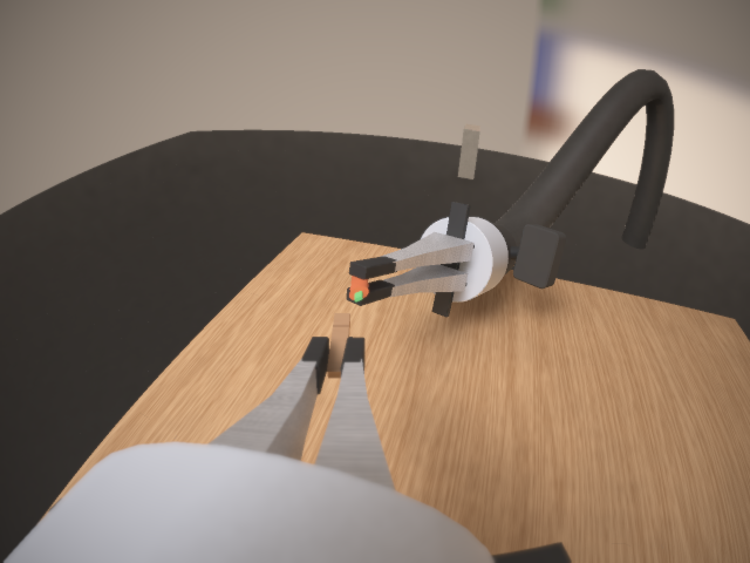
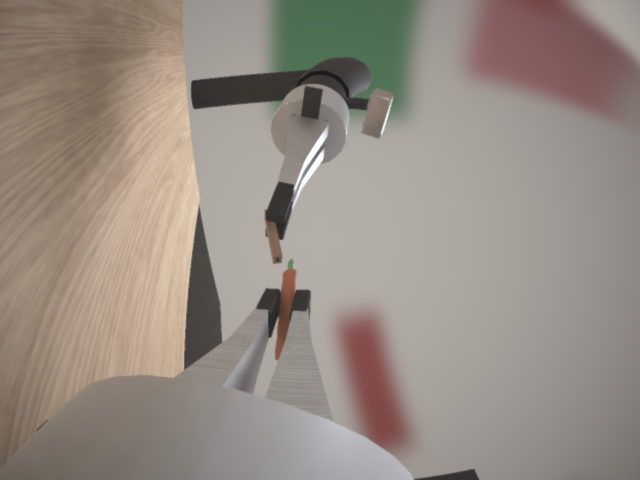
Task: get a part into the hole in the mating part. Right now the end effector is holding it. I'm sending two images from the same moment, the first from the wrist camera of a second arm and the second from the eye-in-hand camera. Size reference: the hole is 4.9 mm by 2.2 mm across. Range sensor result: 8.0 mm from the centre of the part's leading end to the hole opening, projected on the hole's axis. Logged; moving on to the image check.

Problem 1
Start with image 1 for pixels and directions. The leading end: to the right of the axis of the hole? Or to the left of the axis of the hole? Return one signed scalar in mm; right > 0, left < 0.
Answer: 7.6

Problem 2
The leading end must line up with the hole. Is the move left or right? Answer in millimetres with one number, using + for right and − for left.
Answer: -7.6

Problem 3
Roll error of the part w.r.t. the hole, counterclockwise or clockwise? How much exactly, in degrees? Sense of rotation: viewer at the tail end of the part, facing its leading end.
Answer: Hard to tell from this view: somewhere between 35° clockwise and 3° clockwise. I'd look again from closer, or from another side.

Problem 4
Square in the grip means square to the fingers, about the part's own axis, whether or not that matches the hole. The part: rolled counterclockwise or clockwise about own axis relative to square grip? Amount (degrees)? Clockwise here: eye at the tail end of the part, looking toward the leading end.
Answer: Unclear from this view: somewhere between 45° clockwise and 13° clockwise. A closer look or another angle would help.

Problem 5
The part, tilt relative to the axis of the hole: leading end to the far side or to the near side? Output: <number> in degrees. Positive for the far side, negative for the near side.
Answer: -16

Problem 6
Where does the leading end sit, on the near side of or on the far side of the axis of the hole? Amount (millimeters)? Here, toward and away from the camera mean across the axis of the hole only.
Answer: Near side, 7.0 mm

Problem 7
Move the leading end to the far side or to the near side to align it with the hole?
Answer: Far side
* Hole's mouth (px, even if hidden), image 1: (342, 317)
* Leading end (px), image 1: (358, 299)
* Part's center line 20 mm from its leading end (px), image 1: (359, 287)
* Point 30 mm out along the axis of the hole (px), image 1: (346, 285)
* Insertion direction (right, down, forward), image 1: [0.00, 0.56, -0.83]
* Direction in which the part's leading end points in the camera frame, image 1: [0.02, 0.31, -0.95]
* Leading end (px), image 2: (290, 261)
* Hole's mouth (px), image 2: (277, 259)
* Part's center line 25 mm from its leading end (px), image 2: (287, 298)
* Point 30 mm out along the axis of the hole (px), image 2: (287, 301)
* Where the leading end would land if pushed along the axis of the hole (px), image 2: (288, 250)
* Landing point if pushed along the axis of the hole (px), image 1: (357, 308)

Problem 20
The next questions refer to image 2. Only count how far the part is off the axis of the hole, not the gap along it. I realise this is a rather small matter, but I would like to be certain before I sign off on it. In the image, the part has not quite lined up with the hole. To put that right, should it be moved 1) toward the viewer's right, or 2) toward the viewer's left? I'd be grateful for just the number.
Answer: 2

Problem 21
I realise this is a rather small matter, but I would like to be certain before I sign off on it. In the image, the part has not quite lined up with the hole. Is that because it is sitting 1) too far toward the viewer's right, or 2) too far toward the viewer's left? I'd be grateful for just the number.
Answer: 1
